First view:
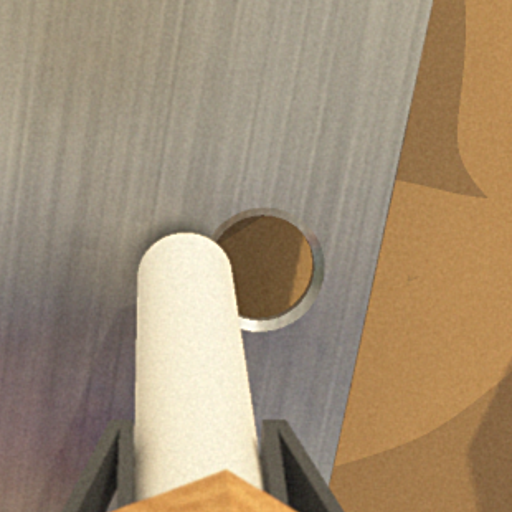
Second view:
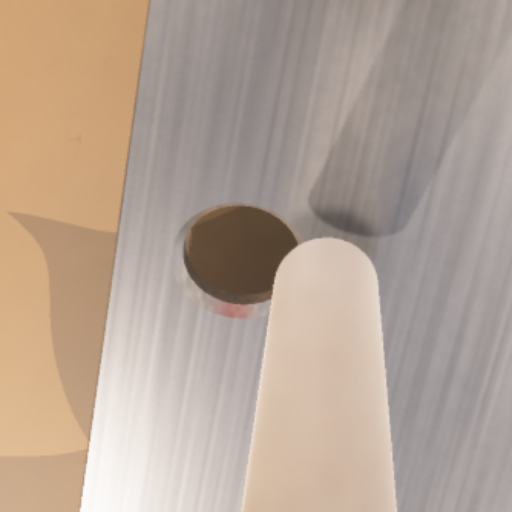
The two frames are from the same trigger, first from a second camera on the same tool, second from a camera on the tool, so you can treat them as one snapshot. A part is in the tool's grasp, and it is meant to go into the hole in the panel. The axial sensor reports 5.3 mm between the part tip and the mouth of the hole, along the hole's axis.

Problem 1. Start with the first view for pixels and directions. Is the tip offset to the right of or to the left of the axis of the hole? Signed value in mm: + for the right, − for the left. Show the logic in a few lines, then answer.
Tip at (184, 277), hole at (262, 270)
Gap along the axis ≈ 5.3 mm
Pushed straight in, it lands at (182, 271)
Its miss has a component of 80.0 px to the left
Scale that way ≈ 6.13 px/mm
Offset = 80.0 / 6.13 = 13.1 mm
Final answer: -13.1
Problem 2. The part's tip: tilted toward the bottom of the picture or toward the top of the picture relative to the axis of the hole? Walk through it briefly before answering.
Tip at (184, 277)
50 mm back along its center line: (195, 435)
If it were straight, that would be at (213, 357)
The difference has a component of 81.0 px toward the bottom of the picture
At about 7.89 px/mm, that's 81.0 / 7.89 = 10.3 mm
Its tail end leans asin(10.3 / 50) = 12° that way, so its tip points toward the top of the picture
Final answer: up
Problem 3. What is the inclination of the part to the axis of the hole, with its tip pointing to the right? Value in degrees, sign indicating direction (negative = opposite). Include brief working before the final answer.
Tip at (184, 277)
50 mm back along its center line: (195, 435)
If it were straight, that would be at (213, 357)
The difference has a component of 16.6 px to the left
At about 8.2 px/mm, that's 16.6 / 8.2 = 2.0 mm
Its tail end leans asin(2.0 / 50) = 2° that way, so its tip points to the right
Final answer: 2
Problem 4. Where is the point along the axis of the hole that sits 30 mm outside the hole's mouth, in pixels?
(290, 310)
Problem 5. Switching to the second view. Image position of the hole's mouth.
(240, 261)
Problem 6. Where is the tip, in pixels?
(326, 287)
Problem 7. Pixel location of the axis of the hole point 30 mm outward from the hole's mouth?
(205, 412)
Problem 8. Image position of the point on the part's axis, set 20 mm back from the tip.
(324, 359)
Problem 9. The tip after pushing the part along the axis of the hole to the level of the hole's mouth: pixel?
(328, 264)
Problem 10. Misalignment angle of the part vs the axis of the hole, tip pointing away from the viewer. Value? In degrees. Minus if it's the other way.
12
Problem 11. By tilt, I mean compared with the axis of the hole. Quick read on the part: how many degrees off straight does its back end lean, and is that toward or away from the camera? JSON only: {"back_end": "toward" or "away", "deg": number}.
{"back_end": "toward", "deg": 12}
